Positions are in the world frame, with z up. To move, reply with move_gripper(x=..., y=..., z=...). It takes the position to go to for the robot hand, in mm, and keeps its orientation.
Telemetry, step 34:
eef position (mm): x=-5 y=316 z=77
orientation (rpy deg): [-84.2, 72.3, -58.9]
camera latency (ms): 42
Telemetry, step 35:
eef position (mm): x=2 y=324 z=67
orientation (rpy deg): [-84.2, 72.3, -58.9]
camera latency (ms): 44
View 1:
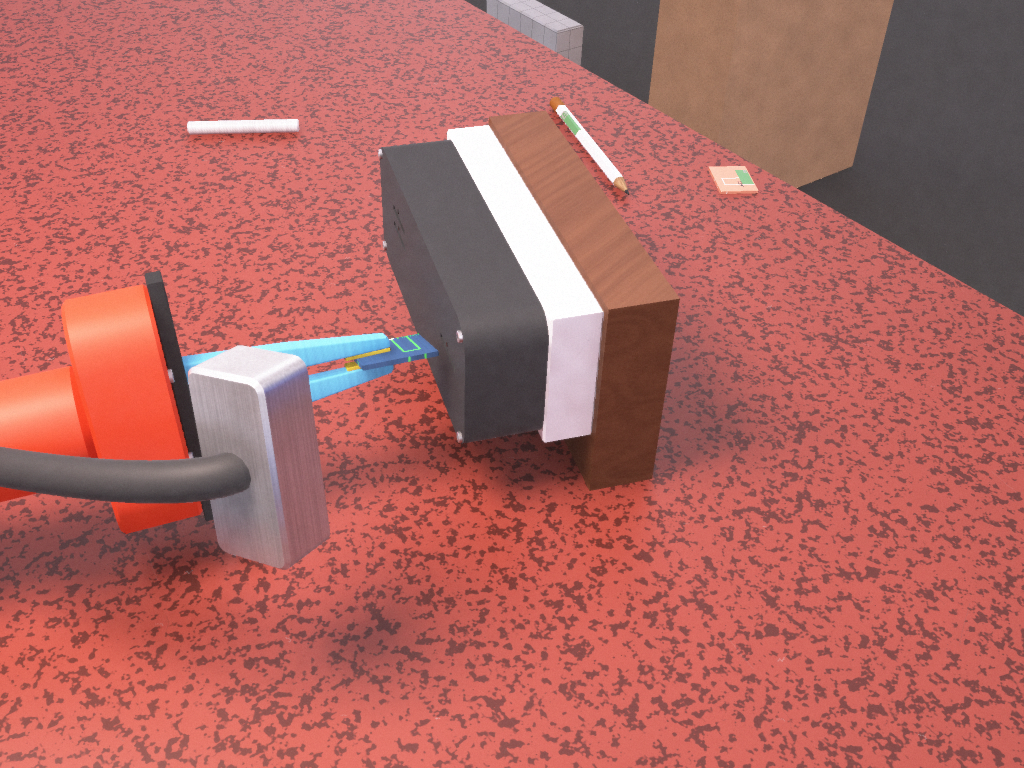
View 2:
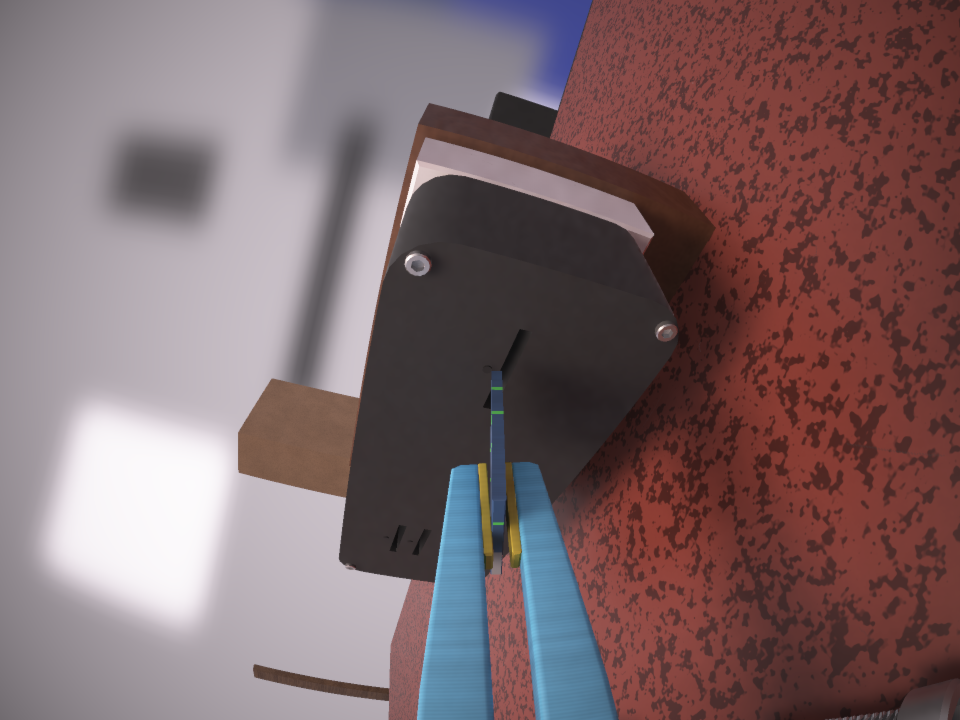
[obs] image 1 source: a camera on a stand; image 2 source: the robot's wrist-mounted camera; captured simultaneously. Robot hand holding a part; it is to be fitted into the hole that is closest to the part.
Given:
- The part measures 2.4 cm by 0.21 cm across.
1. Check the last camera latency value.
44 ms

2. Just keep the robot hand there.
move_gripper(x=2, y=324, z=67)

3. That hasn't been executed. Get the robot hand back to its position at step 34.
move_gripper(x=-5, y=316, z=77)
